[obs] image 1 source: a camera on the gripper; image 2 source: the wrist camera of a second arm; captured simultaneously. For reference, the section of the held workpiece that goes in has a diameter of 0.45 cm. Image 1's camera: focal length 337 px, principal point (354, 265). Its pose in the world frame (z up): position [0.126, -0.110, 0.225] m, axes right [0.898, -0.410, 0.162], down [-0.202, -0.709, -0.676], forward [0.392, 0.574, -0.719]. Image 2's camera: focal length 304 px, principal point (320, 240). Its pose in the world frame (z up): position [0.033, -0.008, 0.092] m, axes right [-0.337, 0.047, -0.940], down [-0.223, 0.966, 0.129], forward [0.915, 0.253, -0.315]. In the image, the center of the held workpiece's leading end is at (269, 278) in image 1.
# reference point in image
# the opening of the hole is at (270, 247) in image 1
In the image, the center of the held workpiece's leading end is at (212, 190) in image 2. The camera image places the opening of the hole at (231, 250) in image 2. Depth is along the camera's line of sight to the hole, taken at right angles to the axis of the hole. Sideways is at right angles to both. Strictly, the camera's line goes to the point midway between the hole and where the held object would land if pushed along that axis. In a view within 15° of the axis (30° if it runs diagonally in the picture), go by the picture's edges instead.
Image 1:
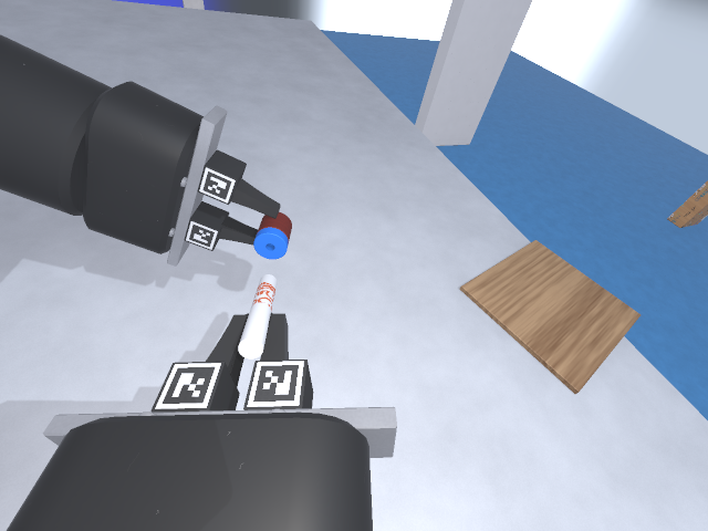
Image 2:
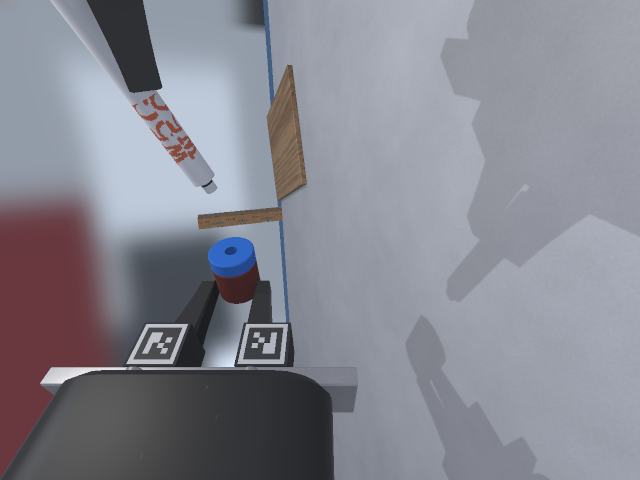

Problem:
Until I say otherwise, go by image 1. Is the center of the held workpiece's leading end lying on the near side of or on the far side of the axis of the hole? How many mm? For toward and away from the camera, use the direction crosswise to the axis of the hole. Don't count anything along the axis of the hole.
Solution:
1.9 mm to the near side

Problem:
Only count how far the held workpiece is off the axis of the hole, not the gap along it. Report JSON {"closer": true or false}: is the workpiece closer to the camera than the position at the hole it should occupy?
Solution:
{"closer": true}
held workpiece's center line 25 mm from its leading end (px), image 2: (166, 127)
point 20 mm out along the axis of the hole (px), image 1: (263, 270)
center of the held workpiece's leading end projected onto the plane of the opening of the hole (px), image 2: (227, 244)

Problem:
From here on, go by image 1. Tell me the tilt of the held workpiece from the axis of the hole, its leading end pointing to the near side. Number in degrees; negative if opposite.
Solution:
-20

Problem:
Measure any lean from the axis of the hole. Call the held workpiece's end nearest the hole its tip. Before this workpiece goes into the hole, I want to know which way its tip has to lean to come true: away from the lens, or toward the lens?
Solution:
Toward the lens
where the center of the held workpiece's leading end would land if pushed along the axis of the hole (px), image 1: (277, 246)
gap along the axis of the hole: 26.7 mm
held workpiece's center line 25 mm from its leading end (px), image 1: (263, 300)
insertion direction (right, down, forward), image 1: [-0.01, -0.65, 0.76]
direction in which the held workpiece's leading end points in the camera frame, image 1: [-0.13, -0.36, 0.93]
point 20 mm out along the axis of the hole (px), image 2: (220, 210)
